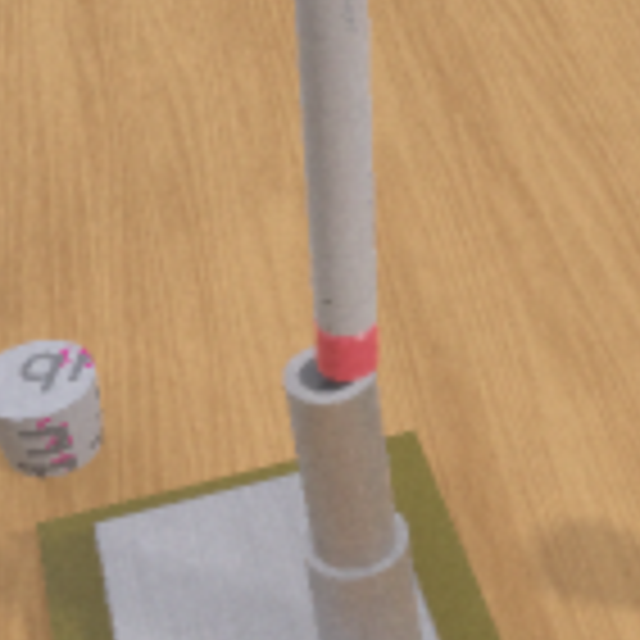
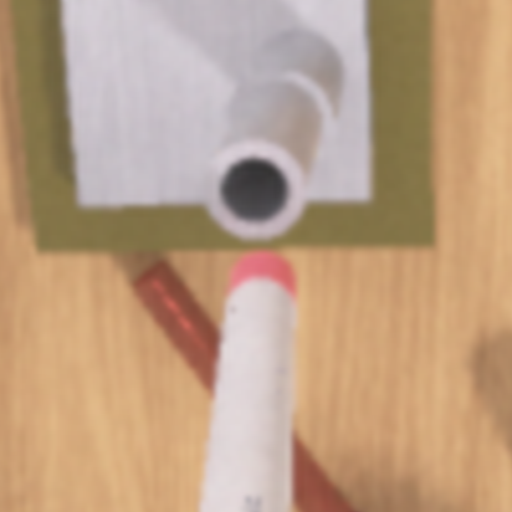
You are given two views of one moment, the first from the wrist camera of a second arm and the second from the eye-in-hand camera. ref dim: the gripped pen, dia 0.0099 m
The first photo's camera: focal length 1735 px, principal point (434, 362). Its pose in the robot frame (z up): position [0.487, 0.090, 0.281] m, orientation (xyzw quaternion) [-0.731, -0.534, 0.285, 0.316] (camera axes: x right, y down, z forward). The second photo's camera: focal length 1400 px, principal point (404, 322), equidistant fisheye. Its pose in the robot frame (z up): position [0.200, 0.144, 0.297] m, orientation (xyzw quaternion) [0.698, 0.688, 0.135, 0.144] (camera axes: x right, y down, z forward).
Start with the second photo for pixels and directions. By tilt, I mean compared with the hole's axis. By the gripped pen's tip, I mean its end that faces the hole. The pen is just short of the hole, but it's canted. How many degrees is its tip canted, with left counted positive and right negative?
+4.8°
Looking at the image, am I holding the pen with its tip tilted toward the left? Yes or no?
Yes
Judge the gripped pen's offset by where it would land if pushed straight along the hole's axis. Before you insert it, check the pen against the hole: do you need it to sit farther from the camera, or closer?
Closer
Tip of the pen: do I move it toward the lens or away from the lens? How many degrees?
Away from the lens, 2.7°
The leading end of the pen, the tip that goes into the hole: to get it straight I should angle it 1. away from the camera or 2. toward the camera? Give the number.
1
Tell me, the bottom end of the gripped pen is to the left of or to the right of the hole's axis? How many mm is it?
right, 5.4 mm
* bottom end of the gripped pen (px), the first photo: (347, 364)
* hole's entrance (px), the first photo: (329, 372)
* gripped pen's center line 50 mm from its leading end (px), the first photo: (336, 104)
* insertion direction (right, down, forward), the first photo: [0.08, 0.77, 0.64]
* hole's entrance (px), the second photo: (254, 190)
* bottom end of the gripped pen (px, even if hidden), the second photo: (263, 279)
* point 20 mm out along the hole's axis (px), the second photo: (238, 233)
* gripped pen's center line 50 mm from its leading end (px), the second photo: (249, 461)
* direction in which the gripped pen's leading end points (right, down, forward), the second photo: [-0.05, -0.45, 0.89]
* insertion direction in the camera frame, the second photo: [0.01, -0.39, 0.92]
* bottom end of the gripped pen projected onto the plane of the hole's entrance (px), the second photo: (270, 257)
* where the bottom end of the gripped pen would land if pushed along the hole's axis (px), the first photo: (354, 409)
